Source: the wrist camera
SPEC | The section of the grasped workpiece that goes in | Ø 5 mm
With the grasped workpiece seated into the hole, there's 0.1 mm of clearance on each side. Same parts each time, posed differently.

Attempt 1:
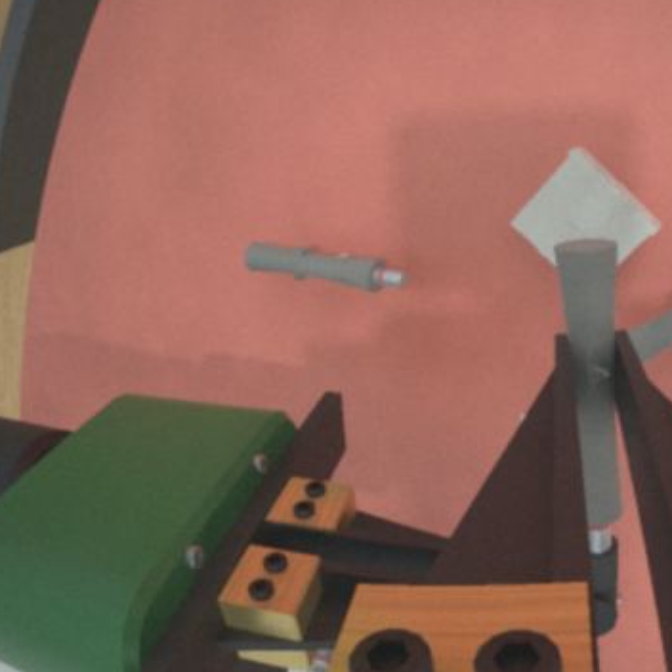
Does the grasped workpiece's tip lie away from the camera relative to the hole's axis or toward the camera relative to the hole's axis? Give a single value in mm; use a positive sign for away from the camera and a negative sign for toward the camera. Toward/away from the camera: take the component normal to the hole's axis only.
-1.7

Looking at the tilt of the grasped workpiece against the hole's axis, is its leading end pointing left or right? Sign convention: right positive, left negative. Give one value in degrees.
0
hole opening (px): (598, 544)
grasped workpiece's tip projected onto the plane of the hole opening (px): (598, 550)

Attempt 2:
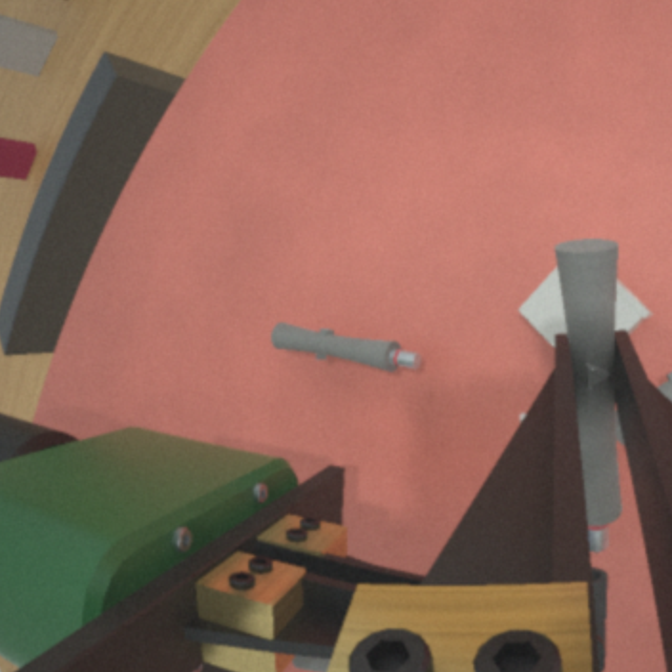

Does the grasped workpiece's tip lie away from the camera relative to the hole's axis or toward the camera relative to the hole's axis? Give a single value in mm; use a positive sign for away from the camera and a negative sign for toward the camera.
0.9

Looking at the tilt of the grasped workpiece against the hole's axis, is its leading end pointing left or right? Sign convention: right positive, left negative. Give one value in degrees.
1
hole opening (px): (587, 575)
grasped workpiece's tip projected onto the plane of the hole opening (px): (596, 573)

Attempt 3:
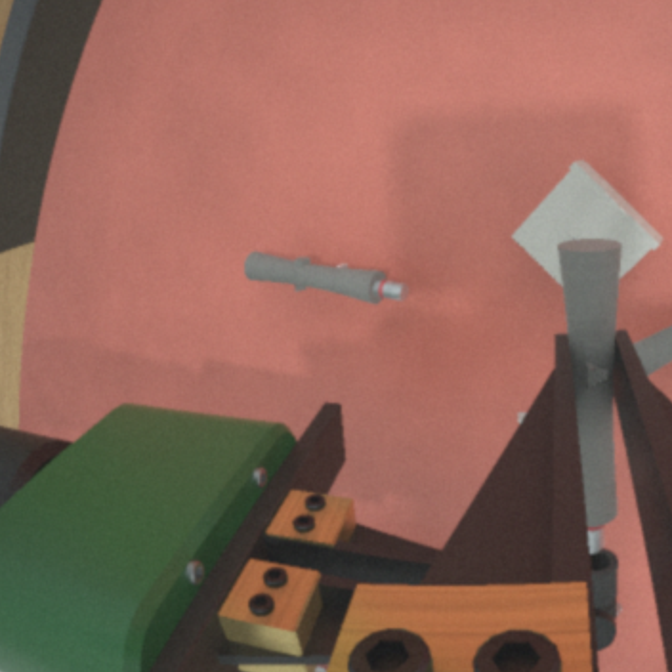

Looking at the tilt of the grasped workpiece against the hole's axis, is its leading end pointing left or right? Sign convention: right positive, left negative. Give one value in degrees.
-1
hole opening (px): (597, 561)
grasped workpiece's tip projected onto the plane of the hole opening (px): (591, 561)
